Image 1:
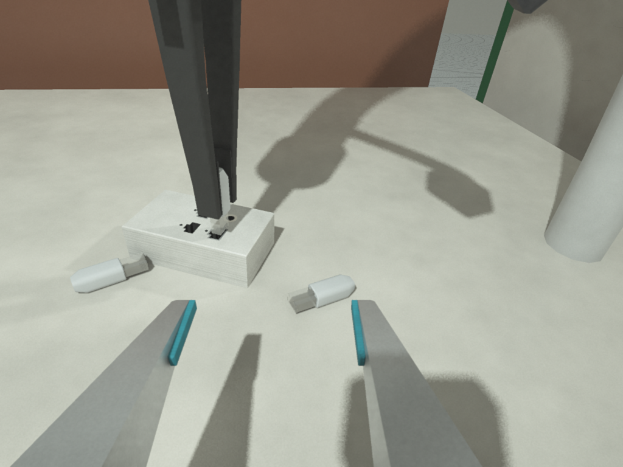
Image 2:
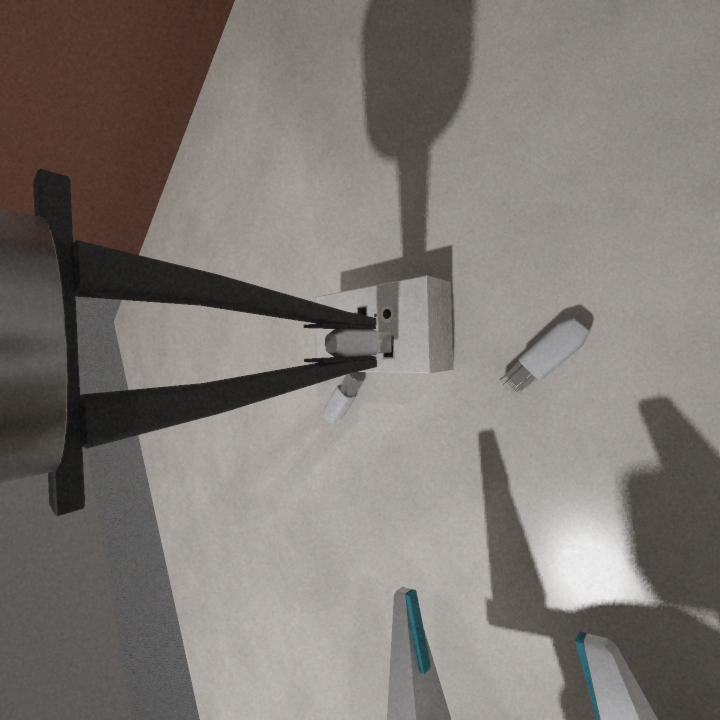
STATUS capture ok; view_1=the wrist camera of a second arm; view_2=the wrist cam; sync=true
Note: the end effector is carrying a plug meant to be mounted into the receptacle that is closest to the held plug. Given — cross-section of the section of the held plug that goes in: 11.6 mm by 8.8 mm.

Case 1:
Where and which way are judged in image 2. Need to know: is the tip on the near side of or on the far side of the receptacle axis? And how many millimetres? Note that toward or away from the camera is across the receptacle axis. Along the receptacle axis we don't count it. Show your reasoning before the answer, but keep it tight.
Image 2: tip at [386, 342], receptacle at [388, 347]
Image 1: tip at [220, 229], receptacle at [217, 233]
Let g be the gap along the axis, d the offset away from image 2's camera, and s the offset downward in image 2
s ≈ -3.2 mm
In image 2 it looks 0.6 mm out along the axis: 0.6 g + 0.8 d + 0.01 s = 0.6
In image 1 it looks 1.9 mm across the axis (right is positive): -0.86 d - 0.51 s = 1.9
Solving: g = 1.5 mm, d = -0.3 mm
Answer: near side, 0.3 mm

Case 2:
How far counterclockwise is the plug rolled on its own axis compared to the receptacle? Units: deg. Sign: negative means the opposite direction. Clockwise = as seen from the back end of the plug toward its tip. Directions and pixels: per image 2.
-2

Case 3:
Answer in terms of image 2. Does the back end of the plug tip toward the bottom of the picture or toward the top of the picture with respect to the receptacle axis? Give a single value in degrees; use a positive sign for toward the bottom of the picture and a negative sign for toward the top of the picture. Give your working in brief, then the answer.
Tip at [386, 342]
30 mm back along its center line: [351, 342]
If it were straight, that would be at [351, 342]
The difference has a component of 0.5 px toward the bottom of the picture
At about 1.96 px/mm, that's 0.5 / 1.96 = 0.3 mm
Its back end leans asin(0.3 / 30) = 1° that way, so its tip points toward the top of the picture
Answer: +1

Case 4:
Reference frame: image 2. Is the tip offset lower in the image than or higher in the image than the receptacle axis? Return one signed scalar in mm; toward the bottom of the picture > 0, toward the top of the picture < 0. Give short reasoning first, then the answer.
Tip at [386, 342], receptacle at [388, 347]
Gap along the axis ≈ 1.4 mm
Pushed straight in, it lands at [388, 342]
Its miss has a component of 5.4 px toward the top of the picture
Scale that way ≈ 1.72 px/mm
Offset = 5.4 / 1.72 = 3.1 mm
Answer: -3.1
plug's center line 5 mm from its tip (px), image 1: [219, 223]
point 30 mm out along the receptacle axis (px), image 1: [214, 195]
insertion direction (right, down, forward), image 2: [0.65, -0.04, 0.76]
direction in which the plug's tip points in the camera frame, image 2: [0.65, -0.05, 0.76]
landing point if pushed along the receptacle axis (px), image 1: [220, 231]
